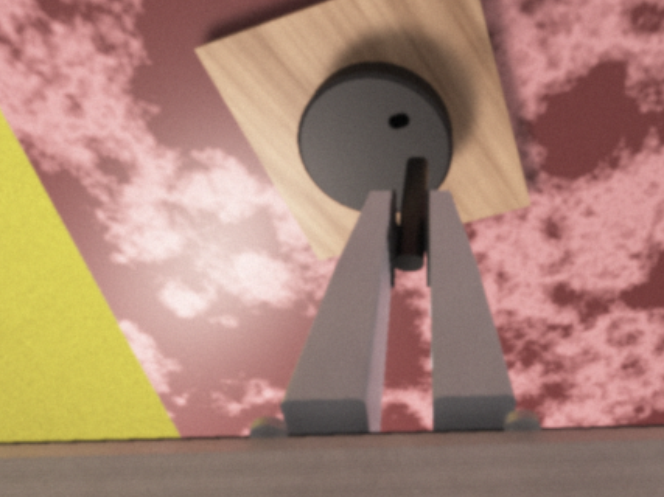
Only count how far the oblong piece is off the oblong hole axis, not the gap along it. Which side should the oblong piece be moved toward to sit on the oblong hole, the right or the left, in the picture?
left

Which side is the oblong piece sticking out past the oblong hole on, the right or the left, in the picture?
right

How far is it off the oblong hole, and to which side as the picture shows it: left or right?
8 mm to the right

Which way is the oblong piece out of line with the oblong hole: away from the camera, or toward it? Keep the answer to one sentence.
It is out of line away from the camera.

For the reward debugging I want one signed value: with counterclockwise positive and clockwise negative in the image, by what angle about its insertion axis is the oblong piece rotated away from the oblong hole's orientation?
-18°

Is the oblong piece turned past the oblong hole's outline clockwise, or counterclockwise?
clockwise

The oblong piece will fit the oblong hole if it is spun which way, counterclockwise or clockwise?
counterclockwise
